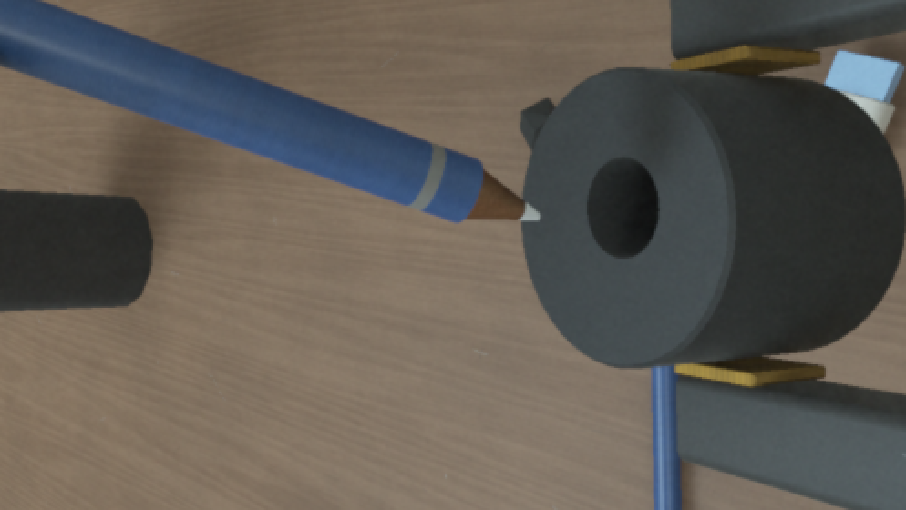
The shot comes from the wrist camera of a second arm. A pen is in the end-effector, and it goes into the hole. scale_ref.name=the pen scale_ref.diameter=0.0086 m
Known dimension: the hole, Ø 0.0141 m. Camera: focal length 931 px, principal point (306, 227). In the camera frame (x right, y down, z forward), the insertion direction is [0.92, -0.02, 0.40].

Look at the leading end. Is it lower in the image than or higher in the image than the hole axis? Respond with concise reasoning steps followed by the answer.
Leading end at (538, 216), hole at (621, 207)
Gap along the axis ≈ 15.1 mm
Pushed straight in, it lands at (629, 215)
Its miss has a component of 7.5 px toward the bottom of the picture
Scale that way ≈ 7.28 px/mm
Offset = 7.5 / 7.28 = 1.0 mm
Answer: Lower
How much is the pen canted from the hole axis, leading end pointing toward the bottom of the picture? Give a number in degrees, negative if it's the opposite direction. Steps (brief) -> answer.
Leading end at (538, 216)
50 mm back along its center line: (170, 86)
If it were straight, that would be at (162, 223)
The difference has a component of 142.3 px toward the top of the picture
At about 8.79 px/mm, that's 142.3 / 8.79 = 16.2 mm
Its tail end leans asin(16.2 / 50) = 19° that way, so its leading end points toward the bottom of the picture
Answer: +19
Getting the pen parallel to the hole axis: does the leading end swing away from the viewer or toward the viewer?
Away
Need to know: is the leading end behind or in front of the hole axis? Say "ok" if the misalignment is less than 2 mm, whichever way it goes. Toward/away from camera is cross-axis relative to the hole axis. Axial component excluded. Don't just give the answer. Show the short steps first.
Leading end at (538, 216), hole at (621, 207)
Gap along the axis ≈ 15.1 mm
Pushed straight in, it lands at (629, 215)
Its miss has a component of 7.6 px toward the viewer
Scale that way ≈ 5.18 px/mm
Offset = 7.6 / 5.18 = 1.5 mm
Answer: ok
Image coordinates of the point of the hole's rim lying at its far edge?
(587, 208)
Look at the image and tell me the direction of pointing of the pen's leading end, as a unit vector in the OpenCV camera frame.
[0.93, 0.31, 0.21]
